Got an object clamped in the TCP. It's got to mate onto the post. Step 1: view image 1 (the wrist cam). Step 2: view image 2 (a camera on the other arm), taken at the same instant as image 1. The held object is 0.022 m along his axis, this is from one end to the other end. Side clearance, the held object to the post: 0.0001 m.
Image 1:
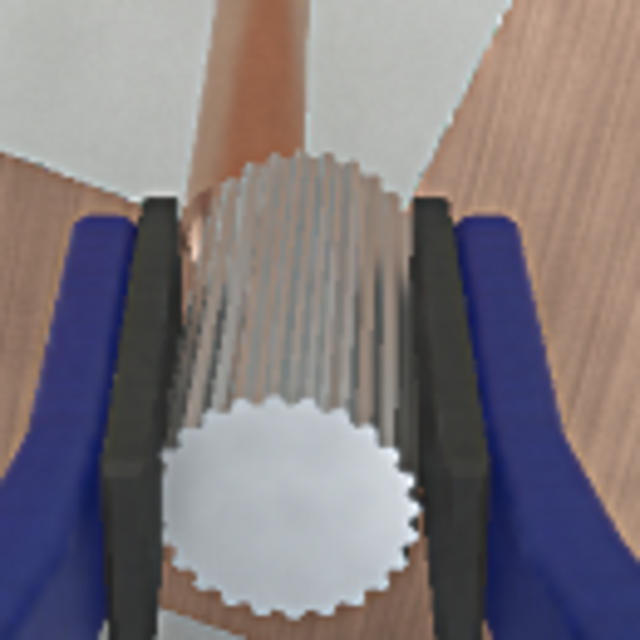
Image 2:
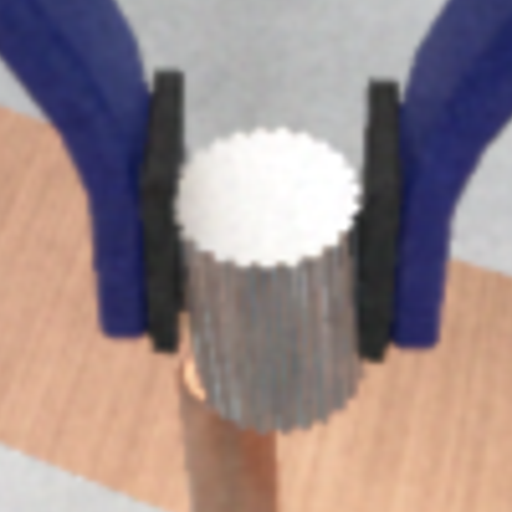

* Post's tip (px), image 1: [240, 241]
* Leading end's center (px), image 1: [309, 244]
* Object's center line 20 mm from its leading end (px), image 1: [286, 485]
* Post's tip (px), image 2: [225, 371]
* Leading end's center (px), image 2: [280, 367]
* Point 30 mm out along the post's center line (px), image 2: [211, 124]
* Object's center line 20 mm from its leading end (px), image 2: [265, 210]
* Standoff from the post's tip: 0 mm
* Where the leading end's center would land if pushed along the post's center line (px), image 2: [280, 370]
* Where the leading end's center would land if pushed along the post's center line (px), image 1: [309, 239]
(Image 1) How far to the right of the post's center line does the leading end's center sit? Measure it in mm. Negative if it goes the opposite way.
5
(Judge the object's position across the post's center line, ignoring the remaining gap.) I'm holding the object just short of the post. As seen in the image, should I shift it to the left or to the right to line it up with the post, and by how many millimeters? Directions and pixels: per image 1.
To the left, 5 mm
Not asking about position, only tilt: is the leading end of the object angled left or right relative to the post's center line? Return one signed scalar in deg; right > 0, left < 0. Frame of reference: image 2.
2.5
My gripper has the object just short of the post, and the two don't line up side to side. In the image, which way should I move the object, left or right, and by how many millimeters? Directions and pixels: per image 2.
Left, 5 mm
